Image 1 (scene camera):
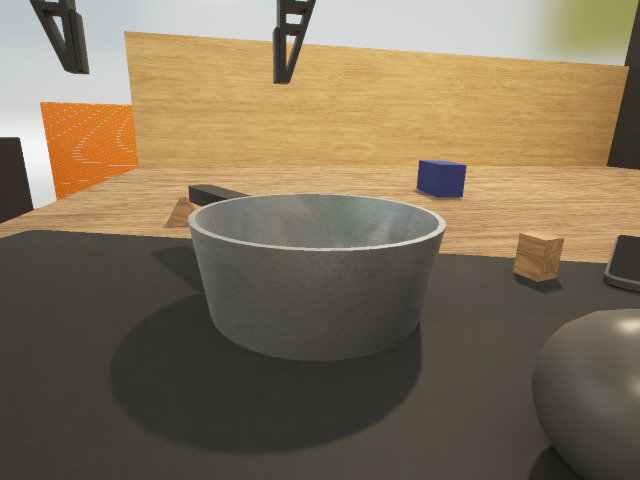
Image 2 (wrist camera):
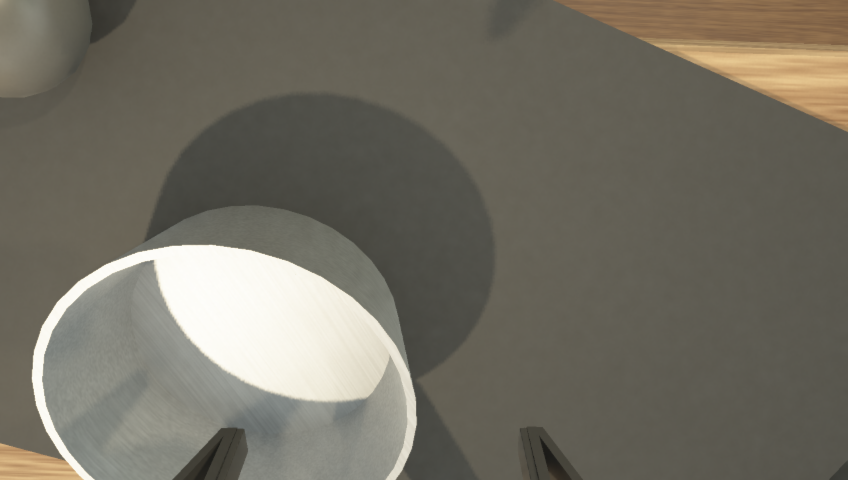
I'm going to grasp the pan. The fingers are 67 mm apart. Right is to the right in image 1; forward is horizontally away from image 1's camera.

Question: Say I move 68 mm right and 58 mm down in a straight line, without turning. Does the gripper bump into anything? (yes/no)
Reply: no
